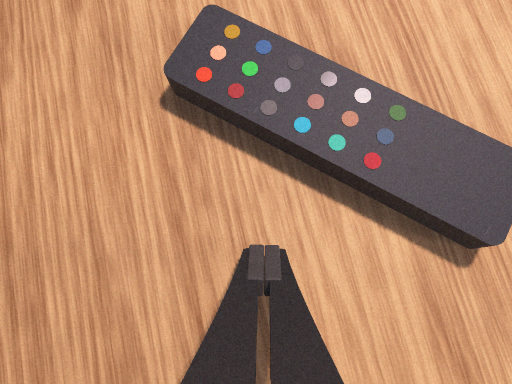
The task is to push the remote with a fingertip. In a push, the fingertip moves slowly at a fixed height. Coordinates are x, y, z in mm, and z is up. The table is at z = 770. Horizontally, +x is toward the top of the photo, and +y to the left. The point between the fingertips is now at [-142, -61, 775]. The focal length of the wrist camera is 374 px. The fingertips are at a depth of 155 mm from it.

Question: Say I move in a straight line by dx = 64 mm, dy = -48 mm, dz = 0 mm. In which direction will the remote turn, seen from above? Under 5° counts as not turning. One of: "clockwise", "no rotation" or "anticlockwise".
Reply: anticlockwise
